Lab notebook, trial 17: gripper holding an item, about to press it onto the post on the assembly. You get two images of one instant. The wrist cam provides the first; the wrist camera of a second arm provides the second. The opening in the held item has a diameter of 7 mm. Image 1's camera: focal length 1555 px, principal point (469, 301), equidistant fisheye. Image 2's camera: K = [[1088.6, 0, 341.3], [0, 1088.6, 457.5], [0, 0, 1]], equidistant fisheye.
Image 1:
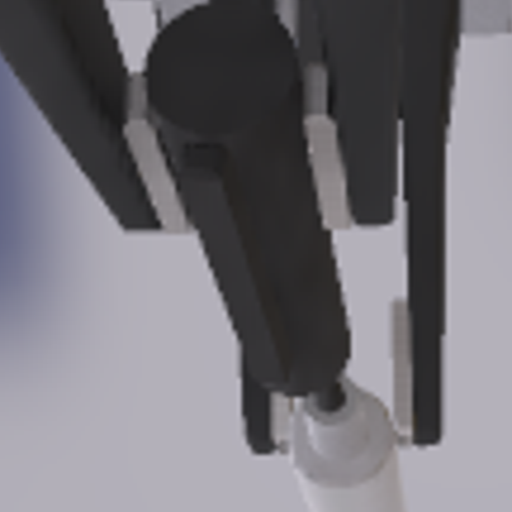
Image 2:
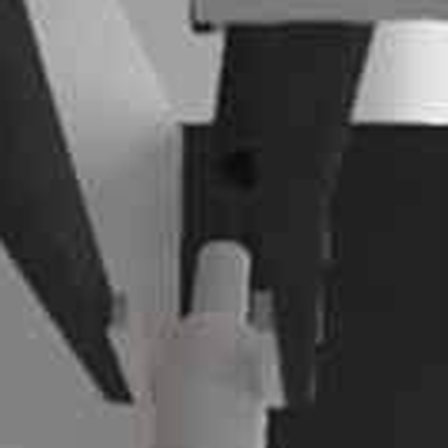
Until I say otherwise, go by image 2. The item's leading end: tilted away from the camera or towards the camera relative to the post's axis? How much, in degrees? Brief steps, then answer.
Leading end at (246, 168)
10 mm back along its center line: (251, 112)
If it were straight, that would be at (251, 112)
The difference has a component of 0.0 px towards the camera
At about 5.57 px/mm, that's 0.0 / 5.57 = 0.0 mm
Its rear end leans asin(0.0 / 10) = 0° that way
Answer: 0 degrees
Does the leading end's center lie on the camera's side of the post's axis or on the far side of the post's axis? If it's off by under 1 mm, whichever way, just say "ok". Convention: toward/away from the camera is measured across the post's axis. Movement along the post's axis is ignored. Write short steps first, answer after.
Image 2: leading end at (246, 168), post at (229, 206)
Image 1: leading end at (298, 347), post at (323, 371)
Let g be the gap along the axis, d the offset away from image 2's camera, and s the offset to the right in image 2
s ≈ 1.6 mm
In image 2 it looks 4.8 mm out along the axis: 0.75 g - 0.66 d + 0.01 s = 4.8
In image 1 it looks 2.6 mm out along the axis: 0.35 g - 0.93 d + 0.07 s = 2.6
Solving: g = 6.0 mm, d = -0.4 mm
Answer: ok
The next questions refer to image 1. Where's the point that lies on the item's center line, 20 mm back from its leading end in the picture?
(272, 256)
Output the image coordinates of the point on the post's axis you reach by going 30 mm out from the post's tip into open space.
(288, 235)
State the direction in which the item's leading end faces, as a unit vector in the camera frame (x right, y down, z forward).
[0.00, 0.38, 0.93]
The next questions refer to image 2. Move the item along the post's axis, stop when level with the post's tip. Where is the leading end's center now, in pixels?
(243, 205)
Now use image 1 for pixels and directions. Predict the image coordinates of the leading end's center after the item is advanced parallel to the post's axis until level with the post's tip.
(305, 370)
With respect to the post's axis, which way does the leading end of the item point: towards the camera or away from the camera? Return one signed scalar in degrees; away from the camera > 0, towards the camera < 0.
0
